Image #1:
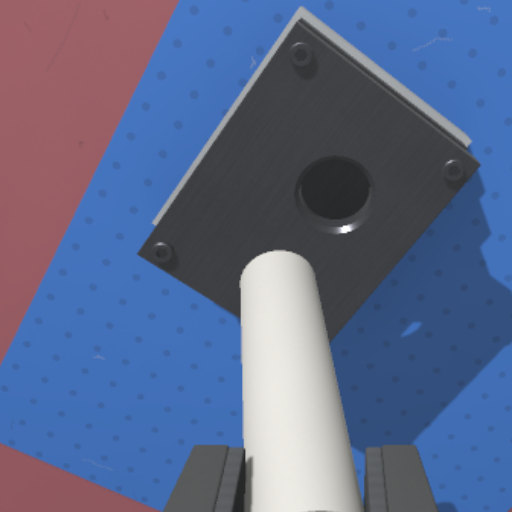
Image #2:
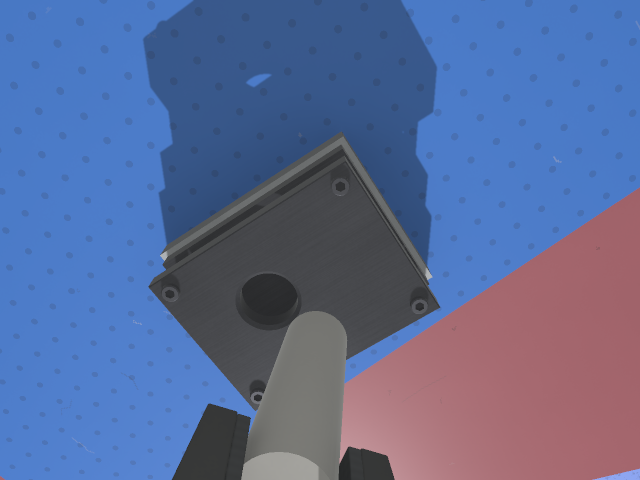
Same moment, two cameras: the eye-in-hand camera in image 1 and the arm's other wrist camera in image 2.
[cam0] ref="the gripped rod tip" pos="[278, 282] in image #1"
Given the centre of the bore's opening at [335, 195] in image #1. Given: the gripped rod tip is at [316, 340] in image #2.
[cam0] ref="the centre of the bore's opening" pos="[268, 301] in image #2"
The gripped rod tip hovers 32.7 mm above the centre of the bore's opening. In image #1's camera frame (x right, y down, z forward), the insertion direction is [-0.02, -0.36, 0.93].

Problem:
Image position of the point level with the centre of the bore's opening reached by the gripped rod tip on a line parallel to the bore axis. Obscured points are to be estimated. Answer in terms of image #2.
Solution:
[315, 287]

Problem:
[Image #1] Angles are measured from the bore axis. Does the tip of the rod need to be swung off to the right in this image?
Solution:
Yes.

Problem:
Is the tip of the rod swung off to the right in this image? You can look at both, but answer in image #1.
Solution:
No.

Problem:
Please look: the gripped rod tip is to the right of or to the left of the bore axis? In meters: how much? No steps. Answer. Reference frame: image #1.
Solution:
Left, 0.012 m

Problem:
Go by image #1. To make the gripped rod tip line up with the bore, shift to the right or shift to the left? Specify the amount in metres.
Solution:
Right, 0.012 m

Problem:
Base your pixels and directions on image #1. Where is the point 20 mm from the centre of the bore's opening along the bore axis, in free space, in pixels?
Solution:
[335, 221]

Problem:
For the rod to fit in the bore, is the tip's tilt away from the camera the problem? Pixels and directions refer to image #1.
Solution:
No

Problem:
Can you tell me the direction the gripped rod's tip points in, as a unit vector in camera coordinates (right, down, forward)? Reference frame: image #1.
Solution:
[-0.16, -0.48, 0.86]

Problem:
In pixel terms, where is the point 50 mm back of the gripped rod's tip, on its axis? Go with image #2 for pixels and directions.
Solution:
[294, 441]

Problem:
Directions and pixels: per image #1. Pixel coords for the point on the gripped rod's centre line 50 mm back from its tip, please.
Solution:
[297, 455]

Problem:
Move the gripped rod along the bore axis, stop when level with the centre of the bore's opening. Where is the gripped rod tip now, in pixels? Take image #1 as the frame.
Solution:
[288, 230]

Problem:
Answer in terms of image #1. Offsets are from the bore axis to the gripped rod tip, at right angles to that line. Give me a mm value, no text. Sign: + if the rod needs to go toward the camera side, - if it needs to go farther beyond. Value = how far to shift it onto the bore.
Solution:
12

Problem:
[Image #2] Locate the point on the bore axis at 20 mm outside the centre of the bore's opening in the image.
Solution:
[263, 332]
